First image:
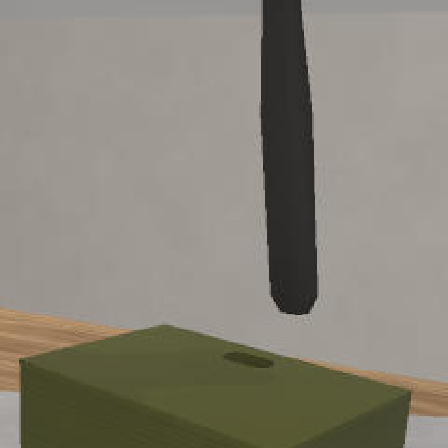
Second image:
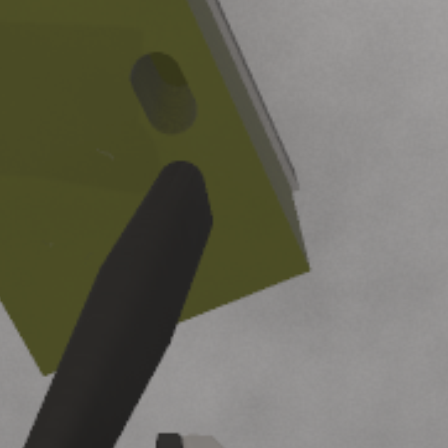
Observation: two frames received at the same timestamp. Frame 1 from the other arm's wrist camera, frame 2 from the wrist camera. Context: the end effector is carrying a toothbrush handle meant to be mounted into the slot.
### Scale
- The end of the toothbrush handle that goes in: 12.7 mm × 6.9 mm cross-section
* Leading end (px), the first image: x=294, y=311
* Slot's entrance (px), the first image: x=248, y=359
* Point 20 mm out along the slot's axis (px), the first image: x=254, y=279
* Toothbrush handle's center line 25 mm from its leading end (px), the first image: x=289, y=202
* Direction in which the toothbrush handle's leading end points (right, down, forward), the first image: [0.09, 0.96, 0.28]
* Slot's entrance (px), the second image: x=163, y=94
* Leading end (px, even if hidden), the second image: x=189, y=194
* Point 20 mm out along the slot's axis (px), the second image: x=157, y=127
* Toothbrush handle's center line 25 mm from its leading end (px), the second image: x=163, y=248
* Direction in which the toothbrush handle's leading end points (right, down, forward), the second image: [0.19, -0.29, 0.94]
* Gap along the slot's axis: 14.8 mm
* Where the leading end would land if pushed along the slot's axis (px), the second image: x=190, y=165
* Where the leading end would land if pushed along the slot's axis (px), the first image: x=289, y=372

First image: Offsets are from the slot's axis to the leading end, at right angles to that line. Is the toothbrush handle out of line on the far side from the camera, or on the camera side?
On the camera side, 8.0 mm.

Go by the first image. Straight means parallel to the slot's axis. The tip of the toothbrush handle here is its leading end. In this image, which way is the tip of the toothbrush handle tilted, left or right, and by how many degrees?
Right, 7 degrees

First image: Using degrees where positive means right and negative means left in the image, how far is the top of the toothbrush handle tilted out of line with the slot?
-7°

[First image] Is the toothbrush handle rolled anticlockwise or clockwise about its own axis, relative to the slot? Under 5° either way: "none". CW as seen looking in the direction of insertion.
Clockwise

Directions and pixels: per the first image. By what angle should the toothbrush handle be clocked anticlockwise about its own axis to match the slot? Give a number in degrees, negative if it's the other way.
12

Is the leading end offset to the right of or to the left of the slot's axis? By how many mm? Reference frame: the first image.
9.9 mm right

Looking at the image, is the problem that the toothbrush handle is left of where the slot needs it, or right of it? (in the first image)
It's right of it.

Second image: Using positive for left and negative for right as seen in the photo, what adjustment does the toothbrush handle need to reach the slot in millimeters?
+5.7 mm
